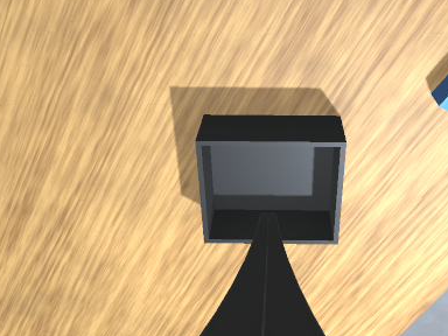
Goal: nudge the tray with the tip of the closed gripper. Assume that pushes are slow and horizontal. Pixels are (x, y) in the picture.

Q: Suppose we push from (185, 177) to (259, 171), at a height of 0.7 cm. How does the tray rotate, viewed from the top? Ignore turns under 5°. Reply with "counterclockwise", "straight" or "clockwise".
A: straight
